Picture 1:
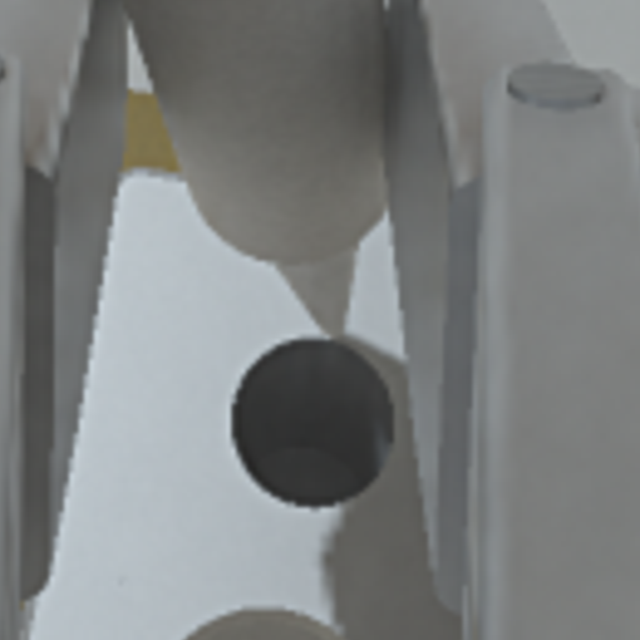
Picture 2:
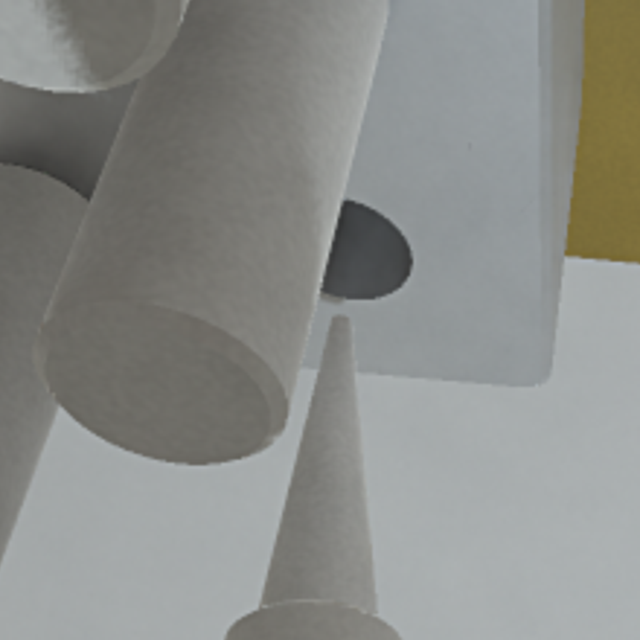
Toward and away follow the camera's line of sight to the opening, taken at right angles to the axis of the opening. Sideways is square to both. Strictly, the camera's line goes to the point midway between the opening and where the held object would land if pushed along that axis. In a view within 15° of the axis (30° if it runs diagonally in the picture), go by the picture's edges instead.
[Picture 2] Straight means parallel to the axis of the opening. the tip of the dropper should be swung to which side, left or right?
right
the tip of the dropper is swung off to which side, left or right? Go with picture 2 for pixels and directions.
left
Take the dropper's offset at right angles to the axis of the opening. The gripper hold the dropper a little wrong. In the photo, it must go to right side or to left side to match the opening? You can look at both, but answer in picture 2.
Left side
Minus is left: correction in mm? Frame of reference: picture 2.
-1.5 mm
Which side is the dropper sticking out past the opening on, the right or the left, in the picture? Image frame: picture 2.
right
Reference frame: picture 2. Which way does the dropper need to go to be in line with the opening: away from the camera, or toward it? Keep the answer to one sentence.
It needs to go toward the camera.
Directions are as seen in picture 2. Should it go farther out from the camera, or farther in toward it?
Farther in toward the camera, 7.7 mm.
